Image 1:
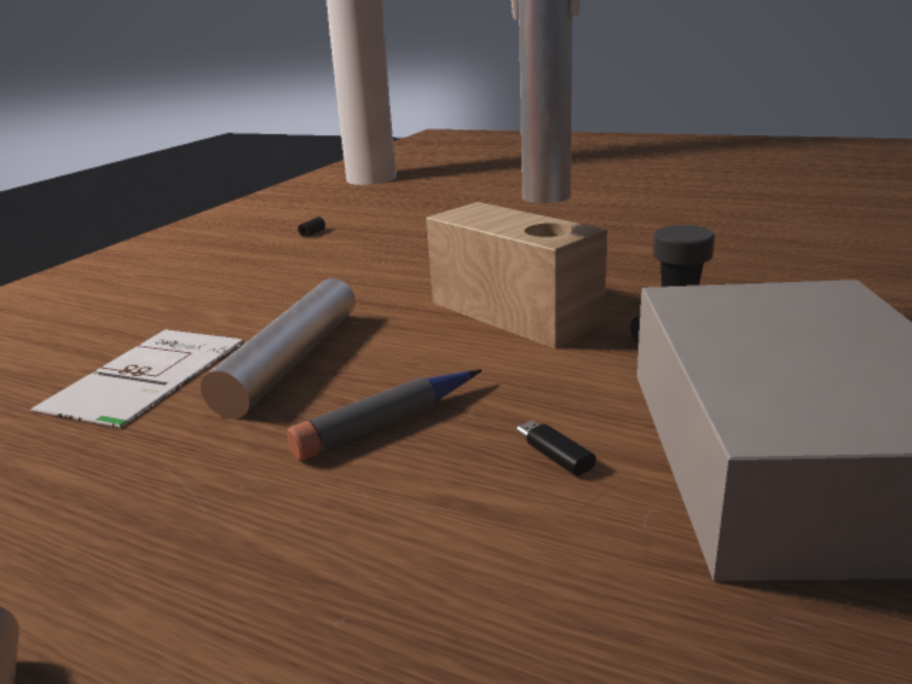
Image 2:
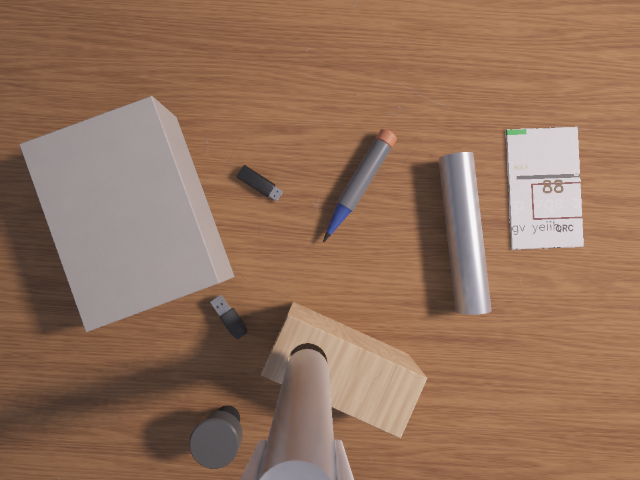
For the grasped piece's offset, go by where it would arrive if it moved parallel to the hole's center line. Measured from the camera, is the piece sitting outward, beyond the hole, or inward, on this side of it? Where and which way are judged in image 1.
Inward

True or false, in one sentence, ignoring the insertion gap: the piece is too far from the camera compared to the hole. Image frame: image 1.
False, it is not too far from the camera.

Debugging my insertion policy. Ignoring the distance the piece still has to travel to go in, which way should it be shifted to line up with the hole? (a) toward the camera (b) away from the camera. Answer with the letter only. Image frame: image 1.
b
